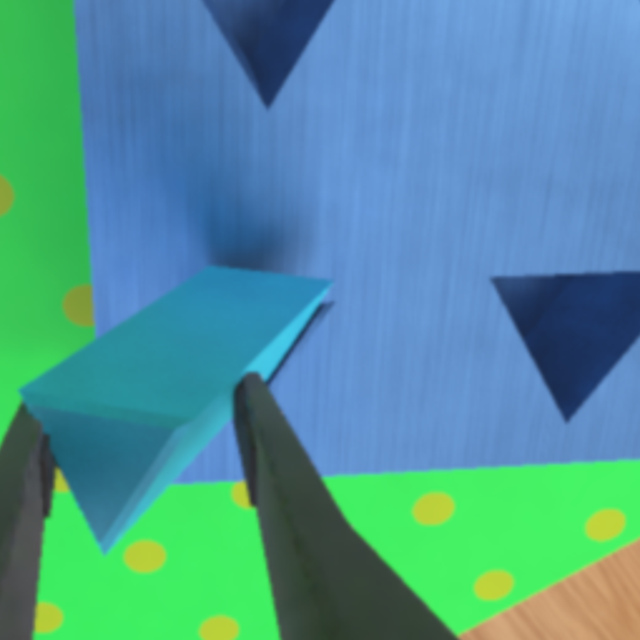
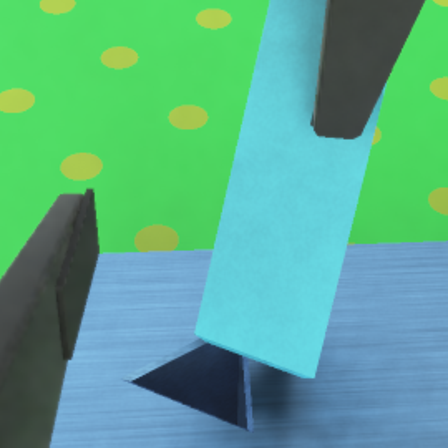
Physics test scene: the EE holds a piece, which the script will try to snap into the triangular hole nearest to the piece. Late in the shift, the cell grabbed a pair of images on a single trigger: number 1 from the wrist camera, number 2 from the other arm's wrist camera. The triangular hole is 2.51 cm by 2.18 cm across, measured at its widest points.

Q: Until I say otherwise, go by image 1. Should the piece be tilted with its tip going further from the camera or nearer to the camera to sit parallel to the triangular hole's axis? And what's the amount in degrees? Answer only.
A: nearer, 19 deg
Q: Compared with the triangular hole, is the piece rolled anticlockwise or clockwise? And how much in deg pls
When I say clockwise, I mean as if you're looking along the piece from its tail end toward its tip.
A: 0 deg
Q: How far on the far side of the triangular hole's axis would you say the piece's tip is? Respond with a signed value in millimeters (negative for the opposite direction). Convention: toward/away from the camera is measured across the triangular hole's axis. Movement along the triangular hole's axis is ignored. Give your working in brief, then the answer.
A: Image 1: tip at [270, 307], triangular hole at [263, 340]
Image 2: tip at [266, 350], triangular hole at [206, 374]
Let g be the gap along the axis, d the offset away from image 1's camera, and s the offset to the right in image 1
s ≈ 3.0 mm
In image 1 it looks -5.8 mm out along the axis: 0.53 g + 0.85 d - 0.01 s = -5.8
In image 2 it looks 4.2 mm out along the axis: 0.63 g - 0.21 d - 0.75 s = 4.2
Solving: g = 6.6 mm, d = -10.9 mm
Answer: -10.9
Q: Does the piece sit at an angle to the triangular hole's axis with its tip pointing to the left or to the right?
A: right
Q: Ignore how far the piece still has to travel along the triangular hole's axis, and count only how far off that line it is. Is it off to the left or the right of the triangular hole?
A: right
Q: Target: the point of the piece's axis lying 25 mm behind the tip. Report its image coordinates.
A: [227, 345]
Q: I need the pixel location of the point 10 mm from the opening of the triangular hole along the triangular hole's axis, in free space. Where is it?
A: [269, 367]
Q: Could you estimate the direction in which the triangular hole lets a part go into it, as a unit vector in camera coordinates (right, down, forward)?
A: [-0.07, -0.46, 0.89]
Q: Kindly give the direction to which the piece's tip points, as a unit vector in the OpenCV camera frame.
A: [0.35, -0.23, 0.91]
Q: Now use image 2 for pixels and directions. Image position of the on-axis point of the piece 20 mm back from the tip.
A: [289, 252]
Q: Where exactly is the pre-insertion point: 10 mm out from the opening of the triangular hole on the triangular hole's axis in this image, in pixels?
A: [206, 339]
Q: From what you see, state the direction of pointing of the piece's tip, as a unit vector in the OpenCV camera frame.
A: [-0.23, 0.96, 0.16]
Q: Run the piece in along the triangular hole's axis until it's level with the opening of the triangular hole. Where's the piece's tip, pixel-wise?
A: [265, 373]
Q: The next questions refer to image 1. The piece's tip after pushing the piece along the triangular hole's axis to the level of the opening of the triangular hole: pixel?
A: [266, 290]
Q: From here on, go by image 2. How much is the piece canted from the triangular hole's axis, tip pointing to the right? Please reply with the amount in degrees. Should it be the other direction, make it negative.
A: -11
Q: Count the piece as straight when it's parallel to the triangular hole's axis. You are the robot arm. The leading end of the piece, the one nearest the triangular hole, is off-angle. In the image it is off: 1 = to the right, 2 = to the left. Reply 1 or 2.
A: 2
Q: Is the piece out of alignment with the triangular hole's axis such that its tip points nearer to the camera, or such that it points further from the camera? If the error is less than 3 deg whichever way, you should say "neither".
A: nearer
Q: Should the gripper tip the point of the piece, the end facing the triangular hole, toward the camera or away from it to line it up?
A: Away from it
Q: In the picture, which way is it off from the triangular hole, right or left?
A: right
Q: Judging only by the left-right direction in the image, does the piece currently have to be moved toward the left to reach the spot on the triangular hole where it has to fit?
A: Yes
